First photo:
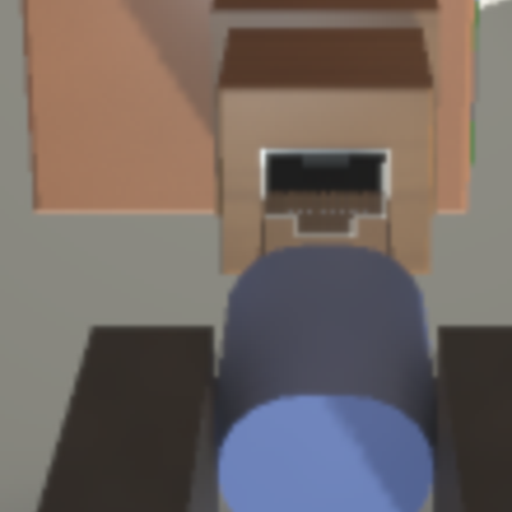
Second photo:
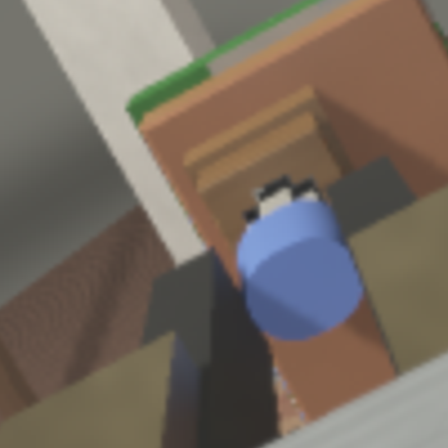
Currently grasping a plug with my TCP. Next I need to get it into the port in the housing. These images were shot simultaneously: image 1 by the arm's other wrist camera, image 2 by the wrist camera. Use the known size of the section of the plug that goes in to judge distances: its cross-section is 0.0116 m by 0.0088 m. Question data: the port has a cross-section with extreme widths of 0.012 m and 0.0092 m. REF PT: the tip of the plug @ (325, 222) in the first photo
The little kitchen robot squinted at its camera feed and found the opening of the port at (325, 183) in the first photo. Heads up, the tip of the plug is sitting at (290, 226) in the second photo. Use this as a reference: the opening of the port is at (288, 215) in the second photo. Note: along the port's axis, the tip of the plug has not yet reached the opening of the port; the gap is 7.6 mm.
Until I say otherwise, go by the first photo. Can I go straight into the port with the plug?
Yes. It's lined up and straight, so push it straight in.
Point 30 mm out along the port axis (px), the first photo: (325, 367)
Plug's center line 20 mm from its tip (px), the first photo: (325, 349)
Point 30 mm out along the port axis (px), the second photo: (299, 264)
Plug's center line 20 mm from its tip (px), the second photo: (297, 260)
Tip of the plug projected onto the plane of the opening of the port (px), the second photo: (287, 214)
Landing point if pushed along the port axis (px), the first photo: (325, 184)
